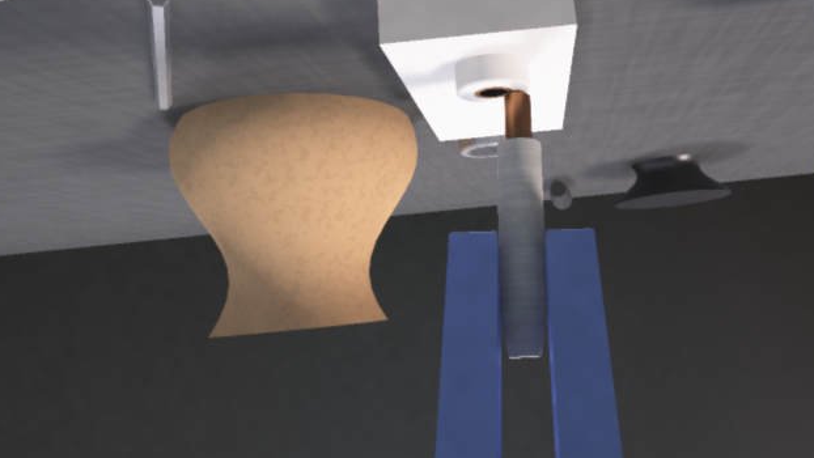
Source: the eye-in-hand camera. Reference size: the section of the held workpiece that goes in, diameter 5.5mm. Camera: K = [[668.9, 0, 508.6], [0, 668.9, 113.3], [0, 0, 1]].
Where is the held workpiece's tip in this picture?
(517, 93)
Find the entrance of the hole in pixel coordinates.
(493, 92)
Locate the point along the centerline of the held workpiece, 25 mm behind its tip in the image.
(520, 214)
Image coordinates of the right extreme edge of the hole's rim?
(507, 91)
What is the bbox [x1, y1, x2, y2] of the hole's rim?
[478, 87, 507, 96]
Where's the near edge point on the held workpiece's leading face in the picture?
(517, 89)
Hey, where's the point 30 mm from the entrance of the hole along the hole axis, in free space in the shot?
(506, 242)
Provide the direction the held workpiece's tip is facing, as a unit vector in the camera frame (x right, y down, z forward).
[-0.02, -0.93, 0.36]
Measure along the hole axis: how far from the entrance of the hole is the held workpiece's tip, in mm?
0 mm
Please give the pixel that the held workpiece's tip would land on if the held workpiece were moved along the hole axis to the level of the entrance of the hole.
(517, 91)
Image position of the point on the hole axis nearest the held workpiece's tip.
(493, 94)
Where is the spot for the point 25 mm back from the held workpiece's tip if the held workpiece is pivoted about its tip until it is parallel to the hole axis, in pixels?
(529, 216)
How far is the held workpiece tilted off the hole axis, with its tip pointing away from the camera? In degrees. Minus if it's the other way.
+6
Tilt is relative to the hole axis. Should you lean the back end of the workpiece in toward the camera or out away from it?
away
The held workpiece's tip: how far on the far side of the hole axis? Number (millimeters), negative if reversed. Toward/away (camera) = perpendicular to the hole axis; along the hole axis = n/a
+1
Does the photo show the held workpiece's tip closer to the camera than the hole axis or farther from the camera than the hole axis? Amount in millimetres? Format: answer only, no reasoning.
1 mm farther
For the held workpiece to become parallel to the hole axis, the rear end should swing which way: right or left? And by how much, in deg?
4 degrees right
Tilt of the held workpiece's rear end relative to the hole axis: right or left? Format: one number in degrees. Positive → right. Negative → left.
-4
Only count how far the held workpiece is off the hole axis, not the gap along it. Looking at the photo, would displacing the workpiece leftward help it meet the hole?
Yes
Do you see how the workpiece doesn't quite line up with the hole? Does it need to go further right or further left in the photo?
It needs to go further left.
